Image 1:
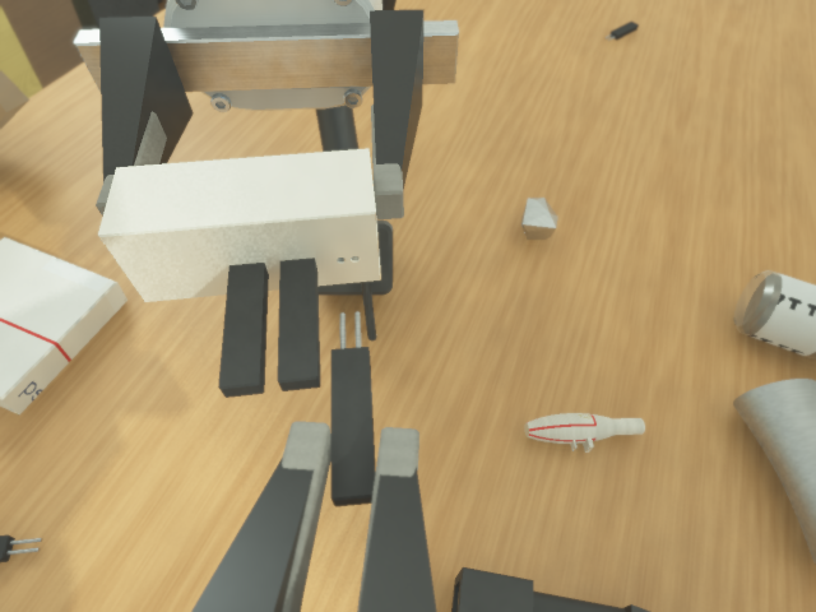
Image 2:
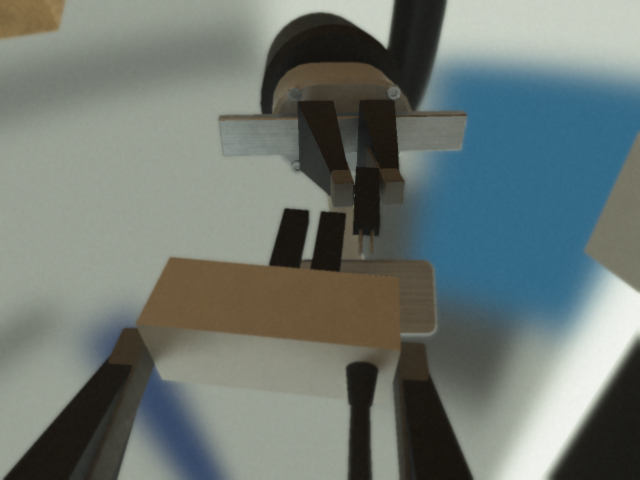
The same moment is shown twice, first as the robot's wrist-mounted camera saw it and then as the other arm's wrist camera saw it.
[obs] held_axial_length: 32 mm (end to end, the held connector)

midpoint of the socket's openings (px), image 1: (348, 259)
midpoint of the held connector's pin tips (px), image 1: (350, 314)
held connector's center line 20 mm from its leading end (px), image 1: (352, 422)
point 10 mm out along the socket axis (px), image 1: (351, 305)
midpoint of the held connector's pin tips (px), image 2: (366, 254)
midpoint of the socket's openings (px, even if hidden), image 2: (365, 297)
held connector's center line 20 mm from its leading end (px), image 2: (366, 198)
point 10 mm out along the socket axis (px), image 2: (367, 261)
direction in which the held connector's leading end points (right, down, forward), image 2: [-0.07, 0.67, -0.74]
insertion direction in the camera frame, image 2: [-0.10, 0.68, -0.72]
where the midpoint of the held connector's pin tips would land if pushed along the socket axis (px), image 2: (364, 292)
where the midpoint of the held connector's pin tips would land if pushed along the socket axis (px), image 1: (346, 265)
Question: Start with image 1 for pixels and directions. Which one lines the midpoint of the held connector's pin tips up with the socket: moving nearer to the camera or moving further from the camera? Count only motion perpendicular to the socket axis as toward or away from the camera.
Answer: nearer
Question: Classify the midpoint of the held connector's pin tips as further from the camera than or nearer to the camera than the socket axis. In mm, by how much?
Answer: further, 2 mm
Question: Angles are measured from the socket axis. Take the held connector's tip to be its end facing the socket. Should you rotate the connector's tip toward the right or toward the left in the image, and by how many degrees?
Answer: Toward the left, 1.9°
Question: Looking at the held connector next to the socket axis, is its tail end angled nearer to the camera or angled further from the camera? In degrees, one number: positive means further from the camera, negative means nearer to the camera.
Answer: -1.0
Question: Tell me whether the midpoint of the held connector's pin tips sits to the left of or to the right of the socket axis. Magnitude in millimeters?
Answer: 0 mm
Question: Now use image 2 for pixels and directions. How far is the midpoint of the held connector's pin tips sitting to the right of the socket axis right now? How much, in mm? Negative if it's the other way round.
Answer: 0
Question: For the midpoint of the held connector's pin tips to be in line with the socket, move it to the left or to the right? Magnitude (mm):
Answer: 0 mm
